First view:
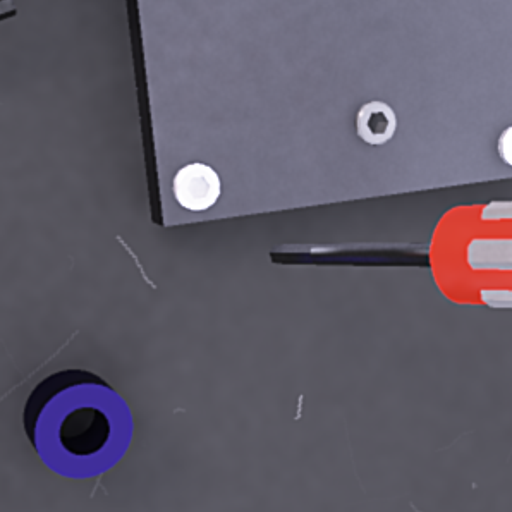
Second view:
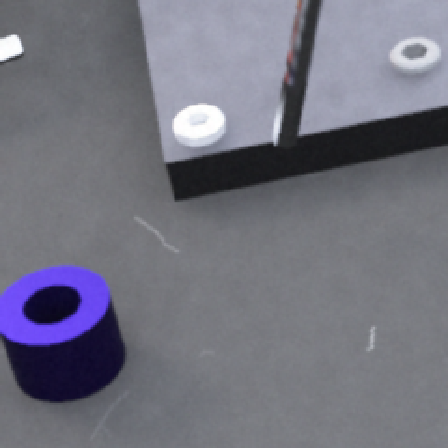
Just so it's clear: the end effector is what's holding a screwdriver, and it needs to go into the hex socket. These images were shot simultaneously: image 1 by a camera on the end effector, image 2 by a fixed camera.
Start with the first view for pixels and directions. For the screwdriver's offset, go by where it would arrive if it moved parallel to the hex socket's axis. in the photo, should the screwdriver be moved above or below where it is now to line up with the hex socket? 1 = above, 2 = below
1

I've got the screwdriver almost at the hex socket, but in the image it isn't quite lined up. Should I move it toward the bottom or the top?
top

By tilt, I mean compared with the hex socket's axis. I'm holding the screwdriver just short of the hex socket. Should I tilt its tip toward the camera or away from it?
Away from the camera.

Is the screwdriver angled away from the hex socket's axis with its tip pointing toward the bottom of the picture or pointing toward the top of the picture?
down

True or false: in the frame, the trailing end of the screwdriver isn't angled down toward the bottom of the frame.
True

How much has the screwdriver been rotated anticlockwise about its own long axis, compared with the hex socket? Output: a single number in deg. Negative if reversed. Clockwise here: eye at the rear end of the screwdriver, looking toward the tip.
-18

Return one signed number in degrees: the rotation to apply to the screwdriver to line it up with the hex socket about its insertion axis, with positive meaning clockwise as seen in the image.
-18

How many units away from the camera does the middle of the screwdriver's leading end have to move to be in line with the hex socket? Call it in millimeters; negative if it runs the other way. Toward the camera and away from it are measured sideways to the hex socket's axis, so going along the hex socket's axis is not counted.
15.0

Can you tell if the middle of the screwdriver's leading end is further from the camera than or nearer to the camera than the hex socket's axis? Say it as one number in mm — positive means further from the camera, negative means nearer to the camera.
-15.0

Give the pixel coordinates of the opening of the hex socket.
(377, 123)

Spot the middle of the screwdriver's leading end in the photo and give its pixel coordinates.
(276, 254)

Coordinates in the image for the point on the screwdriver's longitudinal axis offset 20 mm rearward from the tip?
(364, 254)

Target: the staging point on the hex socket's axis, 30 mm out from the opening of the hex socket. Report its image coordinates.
(471, 127)

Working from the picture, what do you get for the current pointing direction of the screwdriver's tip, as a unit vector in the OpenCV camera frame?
[-0.71, 0.00, 0.71]

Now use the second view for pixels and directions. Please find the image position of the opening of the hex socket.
(414, 51)

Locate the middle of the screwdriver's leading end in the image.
(283, 143)

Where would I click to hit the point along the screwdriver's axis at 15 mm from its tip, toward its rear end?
(301, 46)

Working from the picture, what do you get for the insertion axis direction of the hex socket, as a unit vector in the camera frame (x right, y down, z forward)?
[0.07, 0.74, 0.66]

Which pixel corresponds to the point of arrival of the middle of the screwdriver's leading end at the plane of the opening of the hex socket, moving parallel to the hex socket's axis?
(287, 159)

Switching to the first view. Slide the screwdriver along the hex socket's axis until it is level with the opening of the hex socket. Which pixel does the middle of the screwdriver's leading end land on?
(269, 252)

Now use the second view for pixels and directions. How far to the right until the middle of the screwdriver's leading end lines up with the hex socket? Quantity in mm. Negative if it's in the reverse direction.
19.8

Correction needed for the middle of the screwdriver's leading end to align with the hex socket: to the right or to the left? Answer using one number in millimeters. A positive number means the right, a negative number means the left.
19.8

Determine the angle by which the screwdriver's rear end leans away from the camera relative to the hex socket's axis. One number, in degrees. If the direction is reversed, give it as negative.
5

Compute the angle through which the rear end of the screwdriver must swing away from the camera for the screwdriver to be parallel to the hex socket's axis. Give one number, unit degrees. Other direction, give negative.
-5
